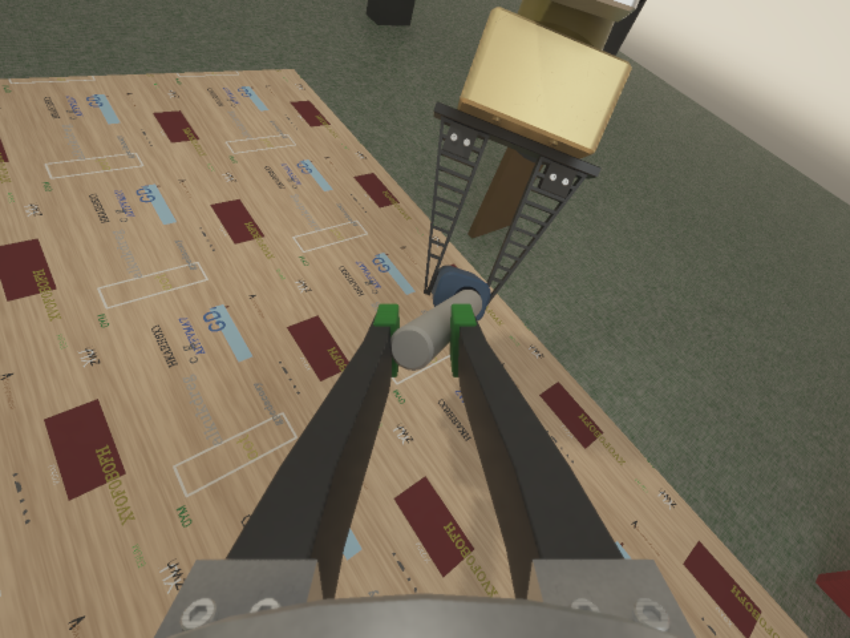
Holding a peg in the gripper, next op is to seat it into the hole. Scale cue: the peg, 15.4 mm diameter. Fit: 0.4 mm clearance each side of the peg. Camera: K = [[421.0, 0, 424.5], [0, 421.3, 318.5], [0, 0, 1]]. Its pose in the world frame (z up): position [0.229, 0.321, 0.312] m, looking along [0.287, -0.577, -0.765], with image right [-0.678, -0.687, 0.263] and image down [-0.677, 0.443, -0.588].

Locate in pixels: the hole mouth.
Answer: (467, 300)

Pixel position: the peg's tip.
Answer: (468, 303)

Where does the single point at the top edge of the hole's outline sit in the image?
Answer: (467, 286)

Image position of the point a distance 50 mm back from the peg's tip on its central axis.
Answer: (446, 320)

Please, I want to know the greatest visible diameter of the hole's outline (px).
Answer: 29 px

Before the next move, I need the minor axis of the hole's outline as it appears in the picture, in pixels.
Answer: 28 px

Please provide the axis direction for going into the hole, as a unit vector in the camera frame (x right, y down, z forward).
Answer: [0.00, -0.19, 0.98]

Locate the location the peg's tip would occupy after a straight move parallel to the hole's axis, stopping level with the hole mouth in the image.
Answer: (467, 300)

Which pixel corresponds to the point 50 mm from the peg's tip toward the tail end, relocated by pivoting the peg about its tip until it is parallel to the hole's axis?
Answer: (480, 321)

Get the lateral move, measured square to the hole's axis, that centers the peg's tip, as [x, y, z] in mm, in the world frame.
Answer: [0.1, 0.0, 0.1]

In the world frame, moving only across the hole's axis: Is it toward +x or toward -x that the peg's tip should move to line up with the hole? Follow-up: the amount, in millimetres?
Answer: 0 mm

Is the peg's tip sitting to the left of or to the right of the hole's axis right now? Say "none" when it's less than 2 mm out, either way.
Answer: none

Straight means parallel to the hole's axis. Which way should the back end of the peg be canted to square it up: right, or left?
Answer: It should be canted right.

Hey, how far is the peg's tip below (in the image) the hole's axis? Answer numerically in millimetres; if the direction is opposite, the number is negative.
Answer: 0

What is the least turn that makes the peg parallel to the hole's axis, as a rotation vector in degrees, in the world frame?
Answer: [11, -5, 12]

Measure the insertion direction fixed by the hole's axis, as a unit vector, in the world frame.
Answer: [0.41, -0.65, -0.64]
